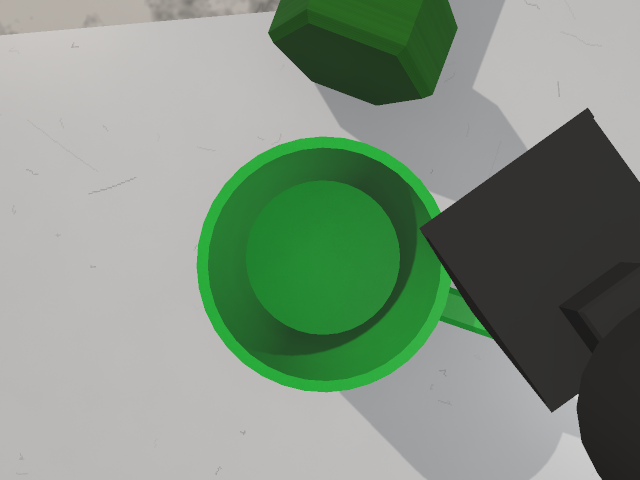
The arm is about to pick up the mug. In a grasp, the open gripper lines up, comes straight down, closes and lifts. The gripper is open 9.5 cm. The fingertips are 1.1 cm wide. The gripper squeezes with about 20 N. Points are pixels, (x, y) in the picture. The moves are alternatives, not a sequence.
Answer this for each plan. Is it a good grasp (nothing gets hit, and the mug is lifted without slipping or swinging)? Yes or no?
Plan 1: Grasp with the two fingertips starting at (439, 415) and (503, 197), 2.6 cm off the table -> Yes
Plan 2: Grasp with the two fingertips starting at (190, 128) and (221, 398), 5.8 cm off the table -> No
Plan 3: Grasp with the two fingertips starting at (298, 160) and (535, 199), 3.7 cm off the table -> No
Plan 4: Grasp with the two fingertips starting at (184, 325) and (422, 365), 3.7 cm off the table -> No
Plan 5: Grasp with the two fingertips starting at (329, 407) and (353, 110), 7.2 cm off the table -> Yes
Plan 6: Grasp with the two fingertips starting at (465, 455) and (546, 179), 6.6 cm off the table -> No
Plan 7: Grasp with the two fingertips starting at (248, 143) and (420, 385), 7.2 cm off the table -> Yes
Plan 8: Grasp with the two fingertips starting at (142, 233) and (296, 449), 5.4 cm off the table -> No
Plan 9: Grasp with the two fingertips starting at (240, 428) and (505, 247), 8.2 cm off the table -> No
